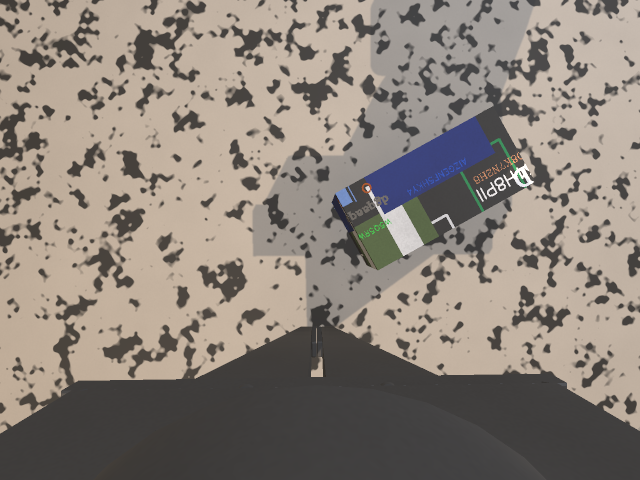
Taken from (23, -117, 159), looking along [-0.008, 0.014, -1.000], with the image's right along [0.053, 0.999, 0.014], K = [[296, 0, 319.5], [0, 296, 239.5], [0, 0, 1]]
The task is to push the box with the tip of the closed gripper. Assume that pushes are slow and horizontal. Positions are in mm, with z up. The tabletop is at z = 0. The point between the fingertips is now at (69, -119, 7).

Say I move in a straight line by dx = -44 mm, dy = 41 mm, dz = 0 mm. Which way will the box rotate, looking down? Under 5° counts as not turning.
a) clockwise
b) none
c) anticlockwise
b
